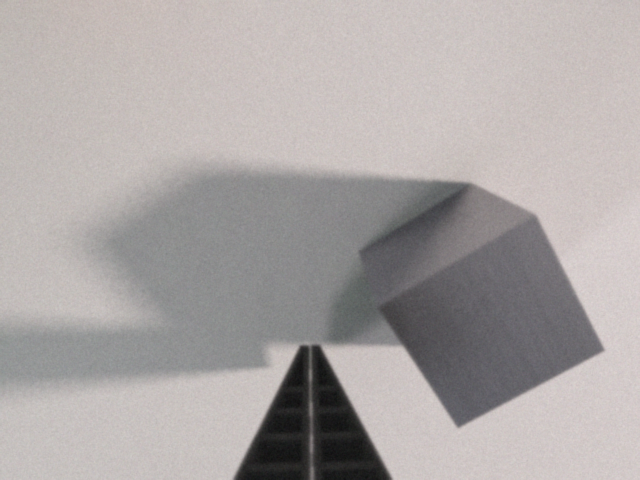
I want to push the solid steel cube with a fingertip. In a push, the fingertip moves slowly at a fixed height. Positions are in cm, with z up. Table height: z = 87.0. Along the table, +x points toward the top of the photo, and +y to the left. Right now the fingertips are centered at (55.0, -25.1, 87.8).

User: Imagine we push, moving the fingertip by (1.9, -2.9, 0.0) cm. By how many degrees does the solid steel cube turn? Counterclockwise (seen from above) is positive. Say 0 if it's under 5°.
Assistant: 0
